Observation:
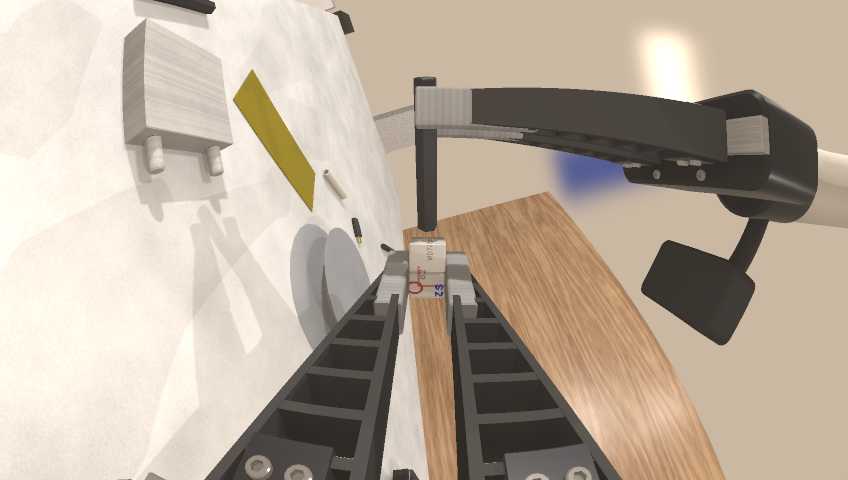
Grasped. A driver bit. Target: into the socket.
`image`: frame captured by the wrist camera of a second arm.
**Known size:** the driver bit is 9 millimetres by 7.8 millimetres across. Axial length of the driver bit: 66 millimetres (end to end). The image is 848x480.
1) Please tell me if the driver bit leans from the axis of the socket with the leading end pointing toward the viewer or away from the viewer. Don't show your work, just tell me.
away

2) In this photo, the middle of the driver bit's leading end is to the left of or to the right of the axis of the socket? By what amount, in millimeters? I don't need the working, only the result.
left, 0.3 mm

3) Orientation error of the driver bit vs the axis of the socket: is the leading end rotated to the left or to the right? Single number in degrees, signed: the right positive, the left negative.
1.4

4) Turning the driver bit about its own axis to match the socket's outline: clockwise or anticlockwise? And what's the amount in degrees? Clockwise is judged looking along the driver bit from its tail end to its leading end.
anticlockwise, 13.2°

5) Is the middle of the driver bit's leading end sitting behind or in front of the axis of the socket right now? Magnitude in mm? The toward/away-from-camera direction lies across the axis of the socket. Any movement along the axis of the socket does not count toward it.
Hard to tell from this view: somewhere between 1.0 mm in front and 10.0 mm behind. A closer look or another angle would help.

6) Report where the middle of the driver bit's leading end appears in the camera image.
(427, 227)

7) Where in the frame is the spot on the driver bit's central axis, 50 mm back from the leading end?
(425, 117)

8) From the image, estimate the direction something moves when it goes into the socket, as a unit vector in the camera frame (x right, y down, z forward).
[-0.01, 0.98, 0.19]

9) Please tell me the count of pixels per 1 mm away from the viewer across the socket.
0.4

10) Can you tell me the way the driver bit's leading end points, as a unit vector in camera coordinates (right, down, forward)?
[0.02, 0.83, 0.56]

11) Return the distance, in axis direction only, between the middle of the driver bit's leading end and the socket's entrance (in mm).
4.5 mm

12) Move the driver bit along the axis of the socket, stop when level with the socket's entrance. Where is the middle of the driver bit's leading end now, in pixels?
(427, 237)
